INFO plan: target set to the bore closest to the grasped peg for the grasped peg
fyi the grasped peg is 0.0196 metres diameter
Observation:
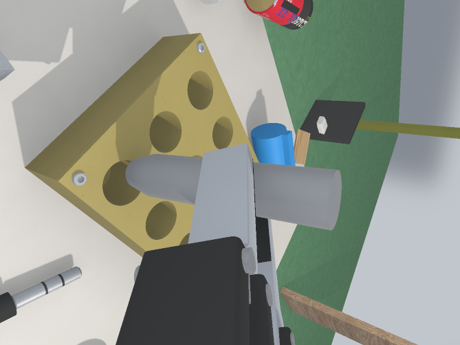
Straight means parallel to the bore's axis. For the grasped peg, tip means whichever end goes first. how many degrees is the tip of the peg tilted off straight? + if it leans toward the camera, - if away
+3.0°
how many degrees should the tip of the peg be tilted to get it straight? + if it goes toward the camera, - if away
-3.0°
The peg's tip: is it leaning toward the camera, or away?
toward
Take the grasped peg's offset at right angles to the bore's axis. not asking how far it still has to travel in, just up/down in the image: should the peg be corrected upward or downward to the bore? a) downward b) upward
a
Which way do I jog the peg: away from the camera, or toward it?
toward
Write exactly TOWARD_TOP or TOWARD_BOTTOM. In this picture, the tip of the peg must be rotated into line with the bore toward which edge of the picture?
TOWARD_TOP
